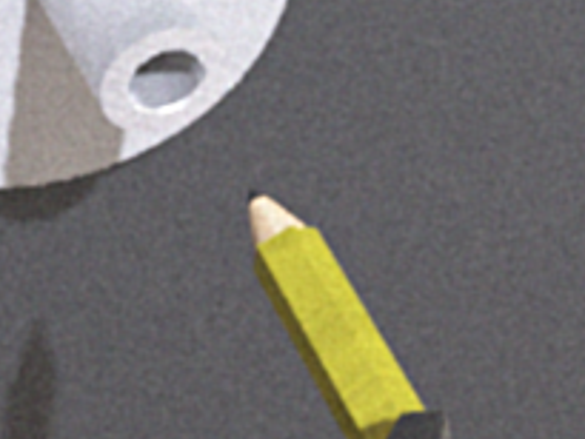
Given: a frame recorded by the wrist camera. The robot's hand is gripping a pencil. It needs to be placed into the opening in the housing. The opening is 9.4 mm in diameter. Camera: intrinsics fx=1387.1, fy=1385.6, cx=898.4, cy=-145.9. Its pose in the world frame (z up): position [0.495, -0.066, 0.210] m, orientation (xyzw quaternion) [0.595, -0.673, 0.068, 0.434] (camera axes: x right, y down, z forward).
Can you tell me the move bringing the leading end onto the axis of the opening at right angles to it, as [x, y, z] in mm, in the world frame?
[1.4, 1.5, 0.0]
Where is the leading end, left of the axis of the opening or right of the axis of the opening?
right
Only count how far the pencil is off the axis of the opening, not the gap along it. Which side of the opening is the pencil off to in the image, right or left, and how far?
Right, 1.1 mm
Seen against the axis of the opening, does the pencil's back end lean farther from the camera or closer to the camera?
farther
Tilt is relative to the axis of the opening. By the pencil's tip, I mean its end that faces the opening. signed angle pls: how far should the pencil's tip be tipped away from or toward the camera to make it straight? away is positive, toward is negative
+7°
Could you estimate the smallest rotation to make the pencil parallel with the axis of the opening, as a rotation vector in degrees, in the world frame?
[1, 8, 0]
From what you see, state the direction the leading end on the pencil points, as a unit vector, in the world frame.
[0.13, -0.01, -0.99]
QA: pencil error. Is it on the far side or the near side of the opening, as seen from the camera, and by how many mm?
Far side, 1.7 mm
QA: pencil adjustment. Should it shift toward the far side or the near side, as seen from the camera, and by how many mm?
Near side, 1.7 mm
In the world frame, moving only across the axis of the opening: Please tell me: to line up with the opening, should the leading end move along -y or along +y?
+y
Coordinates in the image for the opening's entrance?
(167, 80)
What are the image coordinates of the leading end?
(251, 190)
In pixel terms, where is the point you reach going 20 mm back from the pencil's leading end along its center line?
(316, 304)
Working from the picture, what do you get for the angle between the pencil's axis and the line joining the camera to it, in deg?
51
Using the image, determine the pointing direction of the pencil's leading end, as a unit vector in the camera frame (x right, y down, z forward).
[-0.64, -0.54, 0.55]
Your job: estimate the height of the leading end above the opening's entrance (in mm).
25.4
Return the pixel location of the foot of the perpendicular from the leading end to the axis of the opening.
(236, 187)
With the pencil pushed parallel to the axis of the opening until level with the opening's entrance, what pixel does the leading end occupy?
(180, 84)
